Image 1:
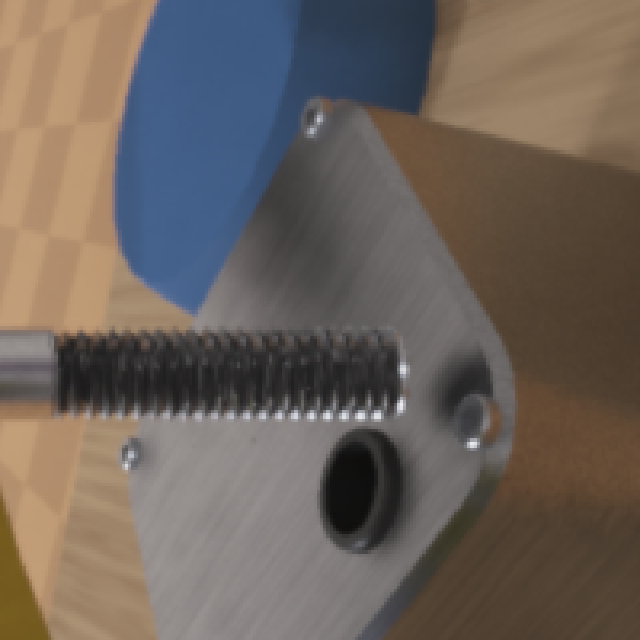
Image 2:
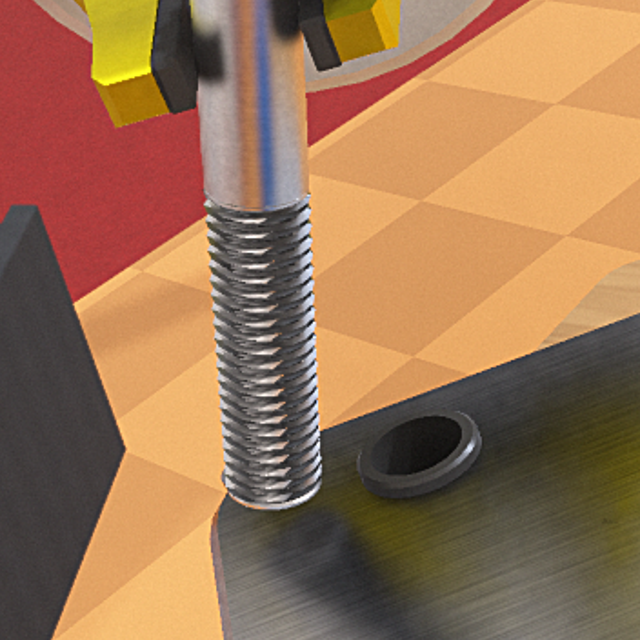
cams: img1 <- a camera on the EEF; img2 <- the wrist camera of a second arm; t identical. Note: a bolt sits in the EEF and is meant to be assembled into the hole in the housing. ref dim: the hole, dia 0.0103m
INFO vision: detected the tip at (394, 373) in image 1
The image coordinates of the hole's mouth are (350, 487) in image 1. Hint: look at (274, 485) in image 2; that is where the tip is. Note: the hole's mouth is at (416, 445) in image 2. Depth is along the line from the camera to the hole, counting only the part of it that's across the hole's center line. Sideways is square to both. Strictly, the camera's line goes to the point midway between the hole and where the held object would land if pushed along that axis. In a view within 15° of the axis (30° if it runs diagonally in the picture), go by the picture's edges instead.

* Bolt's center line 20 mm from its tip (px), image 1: (193, 374)
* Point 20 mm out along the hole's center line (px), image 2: (353, 293)
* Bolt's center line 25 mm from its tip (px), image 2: (262, 276)
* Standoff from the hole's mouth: 2.4 mm
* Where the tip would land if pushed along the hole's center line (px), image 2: (282, 502)
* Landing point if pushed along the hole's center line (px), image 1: (416, 379)

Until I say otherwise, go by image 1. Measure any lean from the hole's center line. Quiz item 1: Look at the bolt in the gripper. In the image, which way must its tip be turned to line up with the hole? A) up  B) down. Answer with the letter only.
B

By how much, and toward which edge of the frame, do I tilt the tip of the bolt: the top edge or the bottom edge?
13° toward the bottom edge

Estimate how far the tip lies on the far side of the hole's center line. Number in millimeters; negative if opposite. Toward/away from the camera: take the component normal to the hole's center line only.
-8.3

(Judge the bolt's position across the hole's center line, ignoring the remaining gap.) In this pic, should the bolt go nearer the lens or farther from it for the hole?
Farther

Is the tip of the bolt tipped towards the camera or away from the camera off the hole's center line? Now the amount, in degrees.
12 deg towards

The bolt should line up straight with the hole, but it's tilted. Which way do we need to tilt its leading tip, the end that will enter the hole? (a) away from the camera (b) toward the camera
a
